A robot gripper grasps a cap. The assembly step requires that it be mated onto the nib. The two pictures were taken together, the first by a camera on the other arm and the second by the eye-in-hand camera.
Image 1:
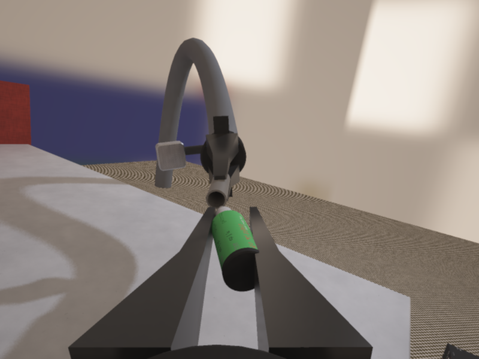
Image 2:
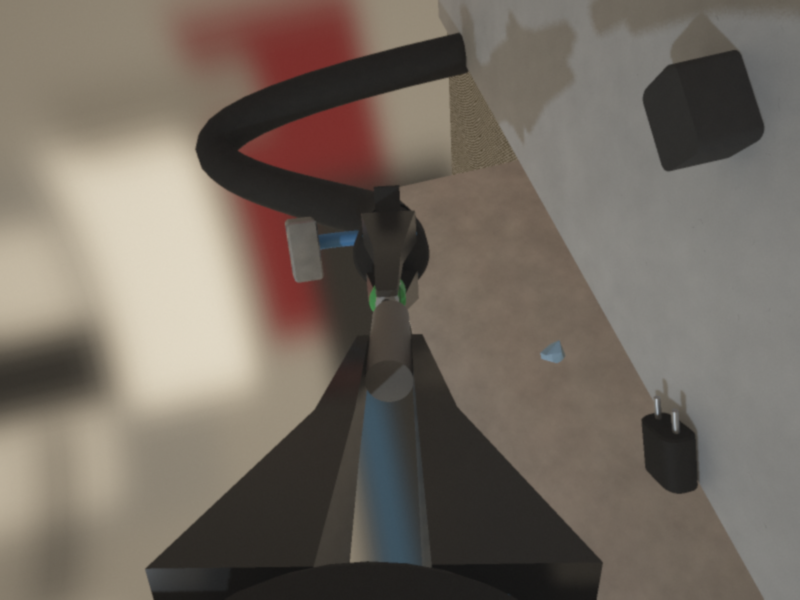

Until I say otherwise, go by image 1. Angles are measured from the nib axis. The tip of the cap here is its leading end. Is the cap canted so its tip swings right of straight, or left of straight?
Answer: Left
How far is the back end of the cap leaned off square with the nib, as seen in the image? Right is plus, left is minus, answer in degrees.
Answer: 13°
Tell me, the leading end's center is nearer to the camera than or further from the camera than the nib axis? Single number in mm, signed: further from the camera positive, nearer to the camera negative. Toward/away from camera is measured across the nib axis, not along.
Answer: +3.1
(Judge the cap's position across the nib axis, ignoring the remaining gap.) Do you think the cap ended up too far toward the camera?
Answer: No
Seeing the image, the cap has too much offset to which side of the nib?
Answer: The left
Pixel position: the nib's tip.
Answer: x=221, y=208
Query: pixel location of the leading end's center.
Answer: x=216, y=199
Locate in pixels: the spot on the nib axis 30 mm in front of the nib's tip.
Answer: x=215, y=193
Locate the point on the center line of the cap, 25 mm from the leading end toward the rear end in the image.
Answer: x=219, y=189
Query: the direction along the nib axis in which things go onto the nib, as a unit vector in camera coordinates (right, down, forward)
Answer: [0.21, 0.30, -0.93]
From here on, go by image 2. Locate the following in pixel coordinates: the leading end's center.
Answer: x=390, y=316
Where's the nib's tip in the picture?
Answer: x=385, y=308
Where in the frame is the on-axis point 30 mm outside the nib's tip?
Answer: x=383, y=319
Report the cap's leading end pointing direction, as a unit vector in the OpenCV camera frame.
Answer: [0.00, -0.38, 0.93]
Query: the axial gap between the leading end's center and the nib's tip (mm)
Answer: 25.7
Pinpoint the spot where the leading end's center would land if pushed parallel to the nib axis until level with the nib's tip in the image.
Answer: x=392, y=307
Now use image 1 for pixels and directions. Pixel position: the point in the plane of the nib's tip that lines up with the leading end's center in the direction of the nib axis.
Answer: x=221, y=212
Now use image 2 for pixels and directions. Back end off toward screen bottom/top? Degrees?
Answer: Toward screen bottom, 14°
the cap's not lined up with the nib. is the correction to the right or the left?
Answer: to the left
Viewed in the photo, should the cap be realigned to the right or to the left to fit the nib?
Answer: Left
